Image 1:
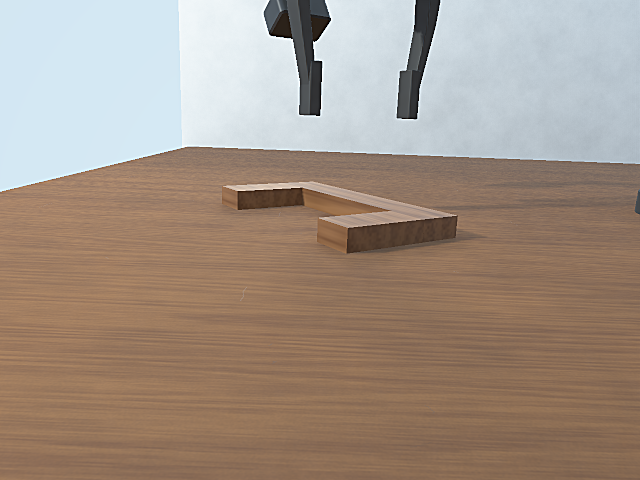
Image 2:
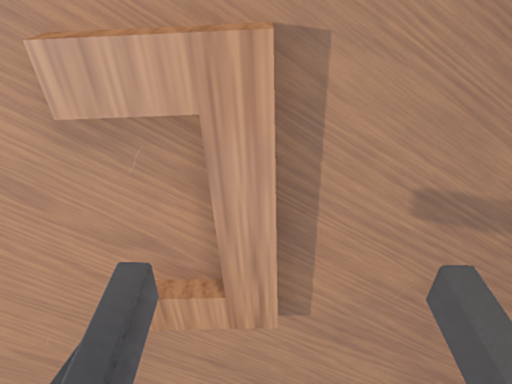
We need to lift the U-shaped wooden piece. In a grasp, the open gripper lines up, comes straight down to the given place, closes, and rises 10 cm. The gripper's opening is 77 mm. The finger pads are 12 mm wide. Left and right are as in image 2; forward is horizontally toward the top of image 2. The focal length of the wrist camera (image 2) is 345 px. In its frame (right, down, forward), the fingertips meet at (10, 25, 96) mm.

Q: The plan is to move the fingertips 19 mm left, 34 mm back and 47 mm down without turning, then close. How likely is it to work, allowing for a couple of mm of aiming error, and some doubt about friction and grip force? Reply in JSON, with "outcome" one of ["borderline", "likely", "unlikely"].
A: {"outcome": "unlikely"}

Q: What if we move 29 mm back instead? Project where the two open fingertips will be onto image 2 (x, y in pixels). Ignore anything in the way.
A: (170, 341) and (405, 343)

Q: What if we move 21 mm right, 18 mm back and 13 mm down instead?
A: (236, 287) and (463, 290)

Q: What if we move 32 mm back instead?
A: (171, 345) and (404, 347)

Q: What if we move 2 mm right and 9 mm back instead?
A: (169, 300) and (431, 303)
